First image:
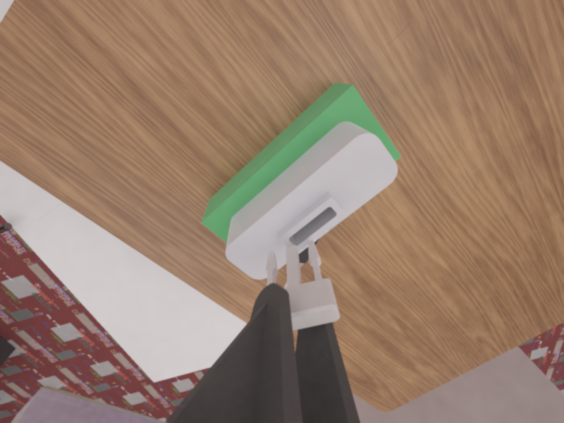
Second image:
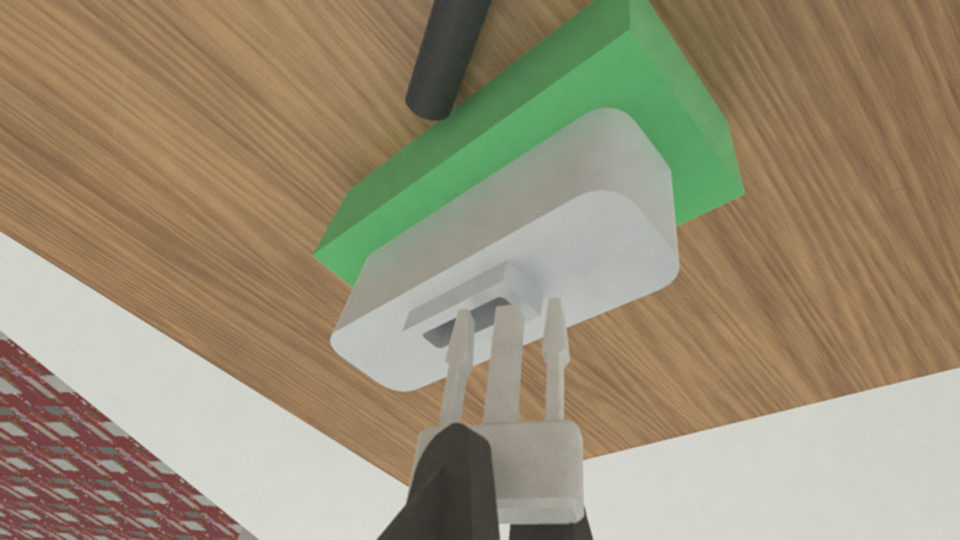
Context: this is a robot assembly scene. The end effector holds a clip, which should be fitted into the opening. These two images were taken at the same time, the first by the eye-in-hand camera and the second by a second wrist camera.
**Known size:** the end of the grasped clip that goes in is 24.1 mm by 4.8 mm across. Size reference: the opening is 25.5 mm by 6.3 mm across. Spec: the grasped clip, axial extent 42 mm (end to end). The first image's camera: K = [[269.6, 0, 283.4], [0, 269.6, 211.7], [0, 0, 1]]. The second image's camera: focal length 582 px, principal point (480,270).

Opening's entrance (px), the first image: (312,227)
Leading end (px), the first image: (292,249)
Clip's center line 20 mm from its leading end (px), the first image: (294,278)
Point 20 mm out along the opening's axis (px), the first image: (321,252)
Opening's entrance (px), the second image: (468,324)
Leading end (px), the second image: (510,311)
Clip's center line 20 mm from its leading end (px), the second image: (503,394)
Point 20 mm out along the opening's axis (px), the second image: (449,399)
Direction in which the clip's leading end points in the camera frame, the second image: [0.11, -0.71, 0.70]
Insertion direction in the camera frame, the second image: [0.18, -0.69, 0.70]
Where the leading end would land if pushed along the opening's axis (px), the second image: (512,299)
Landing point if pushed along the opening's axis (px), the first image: (291,245)
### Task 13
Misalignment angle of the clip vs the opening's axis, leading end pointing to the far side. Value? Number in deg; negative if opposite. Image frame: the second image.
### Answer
0
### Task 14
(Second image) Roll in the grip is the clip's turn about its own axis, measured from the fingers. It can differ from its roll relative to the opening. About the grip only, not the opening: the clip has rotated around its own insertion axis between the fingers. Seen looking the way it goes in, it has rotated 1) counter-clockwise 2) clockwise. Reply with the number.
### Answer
2
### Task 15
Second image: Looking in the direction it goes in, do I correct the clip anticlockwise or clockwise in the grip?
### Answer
anticlockwise
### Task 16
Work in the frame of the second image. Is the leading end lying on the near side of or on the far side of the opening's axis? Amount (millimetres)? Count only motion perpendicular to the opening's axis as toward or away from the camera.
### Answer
11.3 mm to the near side
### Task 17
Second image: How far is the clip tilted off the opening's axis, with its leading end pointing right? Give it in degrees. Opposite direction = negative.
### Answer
-4
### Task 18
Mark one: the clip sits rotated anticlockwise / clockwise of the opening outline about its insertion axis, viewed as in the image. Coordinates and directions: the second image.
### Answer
clockwise
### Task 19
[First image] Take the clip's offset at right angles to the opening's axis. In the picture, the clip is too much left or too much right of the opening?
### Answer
Too much left
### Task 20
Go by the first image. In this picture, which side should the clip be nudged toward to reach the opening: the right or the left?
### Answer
It should be nudged toward the right.
